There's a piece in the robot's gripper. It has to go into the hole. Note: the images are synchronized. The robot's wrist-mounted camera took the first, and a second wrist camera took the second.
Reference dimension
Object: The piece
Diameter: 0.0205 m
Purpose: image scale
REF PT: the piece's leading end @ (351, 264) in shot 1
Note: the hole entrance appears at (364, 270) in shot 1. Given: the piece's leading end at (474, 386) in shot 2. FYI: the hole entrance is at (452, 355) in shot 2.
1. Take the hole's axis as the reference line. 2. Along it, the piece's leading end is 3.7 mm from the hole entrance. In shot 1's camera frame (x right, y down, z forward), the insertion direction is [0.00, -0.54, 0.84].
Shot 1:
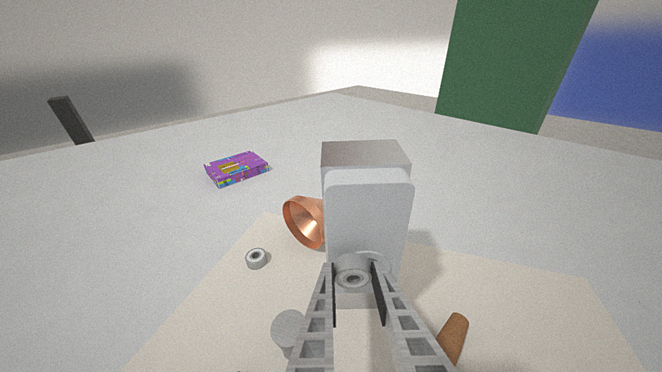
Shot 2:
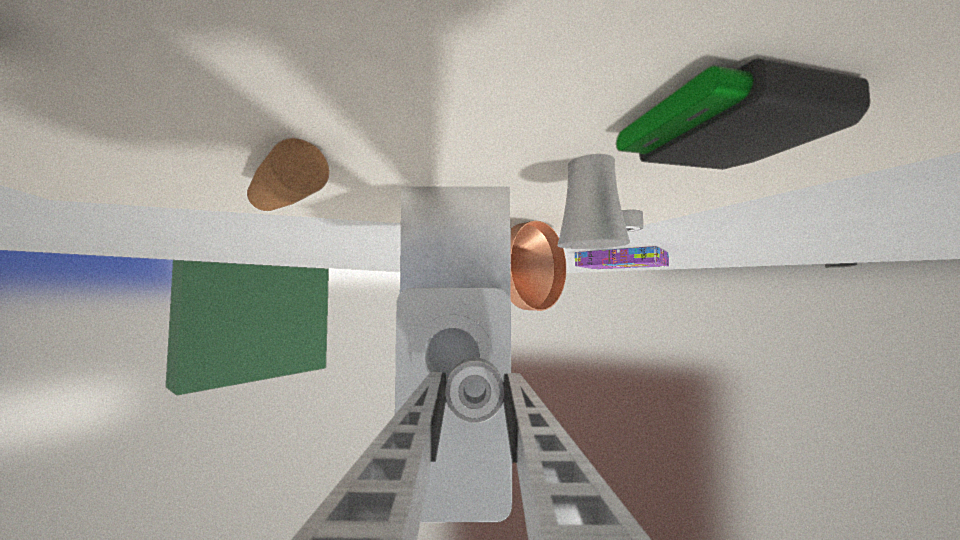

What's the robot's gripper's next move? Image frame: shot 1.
Swing the piece's back end 4 degrees closer to the camera, pivoting on its leading end. Shift the piece 0.72 cm right and 1.12 cm farther from the camera. Then slide it straight in.
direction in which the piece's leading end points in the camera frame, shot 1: [-0.01, -0.59, 0.81]
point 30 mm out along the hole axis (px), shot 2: (446, 375)
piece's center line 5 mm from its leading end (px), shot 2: (474, 389)
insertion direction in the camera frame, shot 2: [-0.01, 0.07, 1.00]
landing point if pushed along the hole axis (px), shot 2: (474, 383)
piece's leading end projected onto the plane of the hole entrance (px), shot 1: (351, 258)
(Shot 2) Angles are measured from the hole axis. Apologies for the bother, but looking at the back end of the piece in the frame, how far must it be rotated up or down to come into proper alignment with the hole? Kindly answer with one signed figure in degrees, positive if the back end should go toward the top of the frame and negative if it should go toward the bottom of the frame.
-4°
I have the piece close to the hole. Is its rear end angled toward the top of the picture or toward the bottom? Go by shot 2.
Top
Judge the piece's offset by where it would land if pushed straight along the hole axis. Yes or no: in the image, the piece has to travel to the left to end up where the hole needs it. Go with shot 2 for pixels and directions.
Yes
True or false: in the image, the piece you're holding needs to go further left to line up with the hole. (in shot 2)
True
